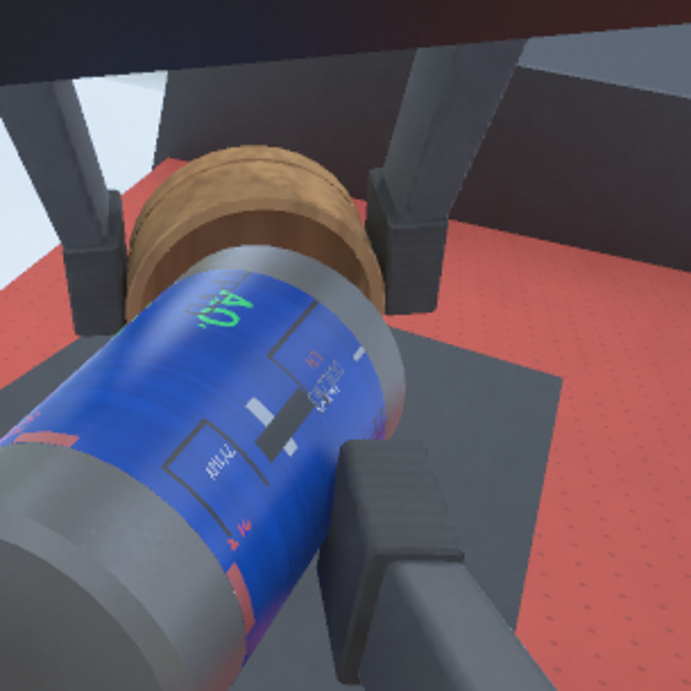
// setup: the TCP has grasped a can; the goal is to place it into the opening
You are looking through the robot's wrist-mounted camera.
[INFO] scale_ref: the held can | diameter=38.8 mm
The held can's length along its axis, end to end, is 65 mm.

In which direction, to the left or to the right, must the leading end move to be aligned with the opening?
left
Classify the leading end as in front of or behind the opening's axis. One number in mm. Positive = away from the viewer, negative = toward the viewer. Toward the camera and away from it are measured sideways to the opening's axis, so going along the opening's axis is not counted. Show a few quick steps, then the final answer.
Leading end at (282, 360), opening at (254, 317)
Gap along the axis ≈ 34.1 mm
Pushed straight in, it lands at (260, 255)
Its miss has a component of 59.3 px toward the viewer
Scale that way ≈ 4.87 px/mm
Offset = 59.3 / 4.87 = 12.2 mm
Final answer: -12.2
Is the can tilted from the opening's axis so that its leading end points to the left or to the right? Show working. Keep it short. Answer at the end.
Leading end at (282, 360)
50 mm back along its center line: (102, 572)
If it were straight, that would be at (331, 609)
The difference has a component of 221.4 px to the left
At about 8.8 px/mm, that's 221.4 / 8.8 = 25.2 mm
Its rear end leans asin(25.2 / 50) = 30° that way, so its leading end points to the right
Final answer: right
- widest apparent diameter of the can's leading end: 233 px
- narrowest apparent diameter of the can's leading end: 182 px
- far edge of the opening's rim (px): (271, 408)
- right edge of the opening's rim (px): (370, 293)
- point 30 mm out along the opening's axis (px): (270, 412)
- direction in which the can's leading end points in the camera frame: [0.53, -0.56, 0.64]
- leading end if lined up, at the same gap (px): (273, 427)
